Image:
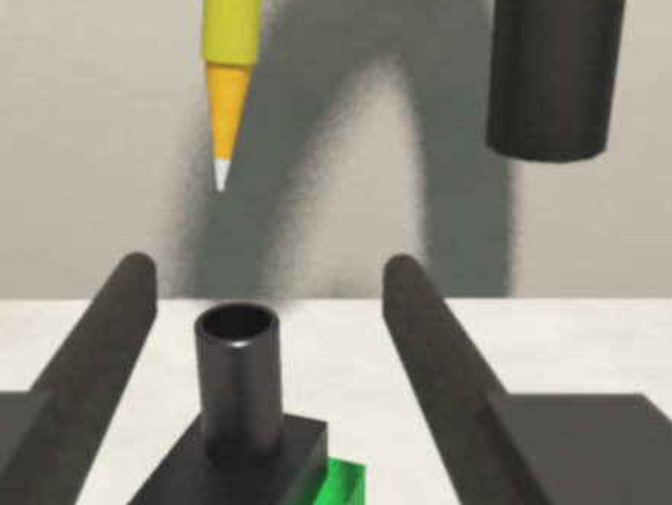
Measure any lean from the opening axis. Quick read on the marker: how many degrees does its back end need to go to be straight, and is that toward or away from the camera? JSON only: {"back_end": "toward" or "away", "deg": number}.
{"back_end": "toward", "deg": 5}
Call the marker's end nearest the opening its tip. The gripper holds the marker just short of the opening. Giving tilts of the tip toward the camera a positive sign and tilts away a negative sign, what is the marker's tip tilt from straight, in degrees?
+5°
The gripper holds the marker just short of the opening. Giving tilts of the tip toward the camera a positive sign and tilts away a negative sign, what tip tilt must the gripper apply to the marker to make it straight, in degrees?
-5°
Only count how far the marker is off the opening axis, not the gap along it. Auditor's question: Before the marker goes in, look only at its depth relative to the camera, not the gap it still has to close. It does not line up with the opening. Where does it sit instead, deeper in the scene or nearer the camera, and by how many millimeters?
Deeper in the scene, 18.7 mm
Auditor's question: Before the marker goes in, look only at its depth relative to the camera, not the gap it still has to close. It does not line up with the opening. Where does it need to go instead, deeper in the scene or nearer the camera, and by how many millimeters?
Nearer the camera, 18.7 mm
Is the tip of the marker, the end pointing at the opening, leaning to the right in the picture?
No
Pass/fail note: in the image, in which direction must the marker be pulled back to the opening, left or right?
Right
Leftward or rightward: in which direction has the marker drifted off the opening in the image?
Leftward
